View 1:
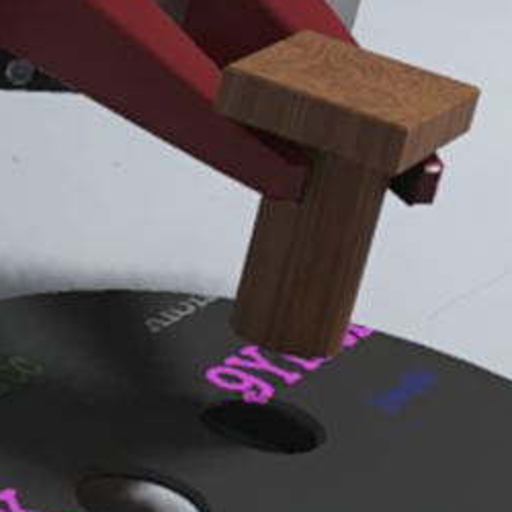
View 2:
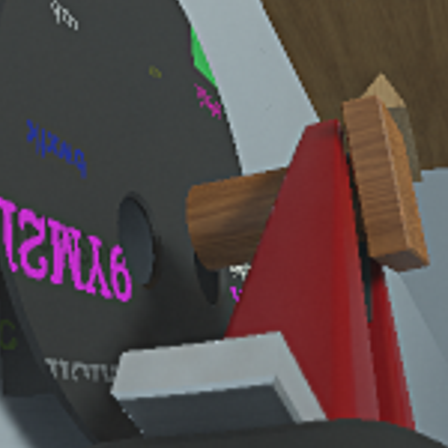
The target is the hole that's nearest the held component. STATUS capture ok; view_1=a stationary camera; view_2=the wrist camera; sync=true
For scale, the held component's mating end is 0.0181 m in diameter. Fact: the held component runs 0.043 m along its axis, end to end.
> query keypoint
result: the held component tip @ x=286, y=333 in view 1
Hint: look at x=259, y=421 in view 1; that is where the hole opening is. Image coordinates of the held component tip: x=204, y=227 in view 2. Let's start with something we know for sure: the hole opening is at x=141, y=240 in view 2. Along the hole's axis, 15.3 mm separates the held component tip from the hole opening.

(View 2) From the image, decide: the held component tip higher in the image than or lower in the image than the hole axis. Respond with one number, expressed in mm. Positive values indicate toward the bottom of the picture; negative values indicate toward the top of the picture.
-0.3
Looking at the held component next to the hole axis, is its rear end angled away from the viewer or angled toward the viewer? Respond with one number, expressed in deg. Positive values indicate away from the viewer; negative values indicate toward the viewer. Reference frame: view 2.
0.0
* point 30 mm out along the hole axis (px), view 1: x=306, y=249
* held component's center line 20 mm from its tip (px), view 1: x=317, y=215
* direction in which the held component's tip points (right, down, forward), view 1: [-0.15, 0.87, 0.46]
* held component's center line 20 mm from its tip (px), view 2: x=296, y=210
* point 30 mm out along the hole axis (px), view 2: x=273, y=216
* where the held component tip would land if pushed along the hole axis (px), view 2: x=138, y=239
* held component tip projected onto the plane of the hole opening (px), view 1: x=263, y=419
